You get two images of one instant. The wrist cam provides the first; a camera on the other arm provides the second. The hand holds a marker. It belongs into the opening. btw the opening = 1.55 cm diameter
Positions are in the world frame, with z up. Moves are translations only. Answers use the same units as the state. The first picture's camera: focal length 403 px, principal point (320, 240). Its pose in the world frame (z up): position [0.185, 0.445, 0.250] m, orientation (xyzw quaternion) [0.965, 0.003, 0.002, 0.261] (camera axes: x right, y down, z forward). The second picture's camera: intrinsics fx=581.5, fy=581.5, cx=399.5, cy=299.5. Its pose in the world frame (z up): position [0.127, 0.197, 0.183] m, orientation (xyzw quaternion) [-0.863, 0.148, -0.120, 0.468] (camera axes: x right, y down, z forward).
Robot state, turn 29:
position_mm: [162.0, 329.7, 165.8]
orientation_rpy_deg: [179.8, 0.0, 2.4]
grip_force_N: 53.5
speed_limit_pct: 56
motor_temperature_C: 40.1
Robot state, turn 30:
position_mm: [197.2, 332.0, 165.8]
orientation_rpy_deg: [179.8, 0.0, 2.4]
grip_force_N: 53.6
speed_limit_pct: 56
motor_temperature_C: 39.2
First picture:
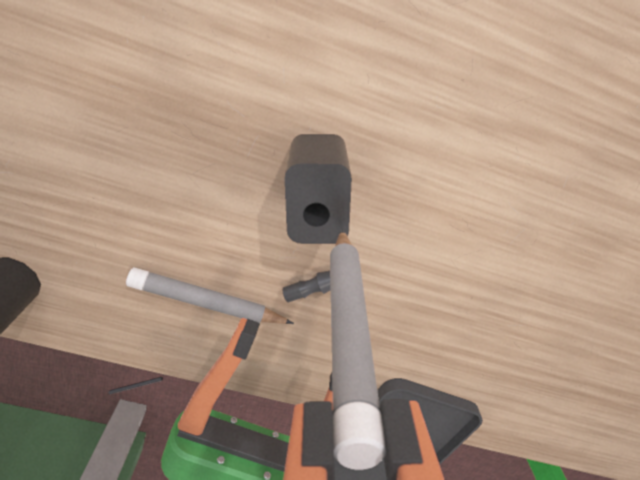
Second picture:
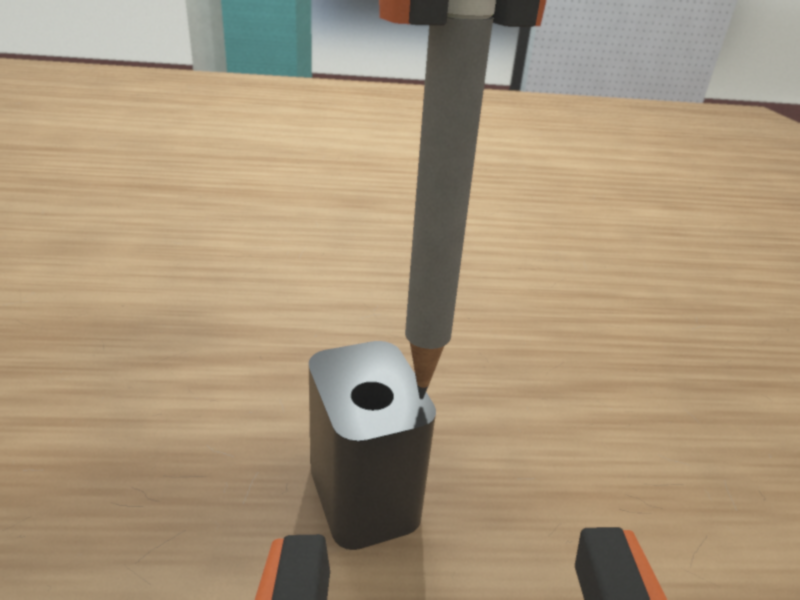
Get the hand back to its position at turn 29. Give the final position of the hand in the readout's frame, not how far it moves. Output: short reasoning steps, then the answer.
Now at [197.2, 332.0, 165.8]
Move by [-35.2, -2.3, 0.0]
x: 197.2 - 35.2 = 162.0
y: 332.0 - 2.3 = 329.7
z: 165.8 + 0.0 = 165.8
=> [162.0, 329.7, 165.8]
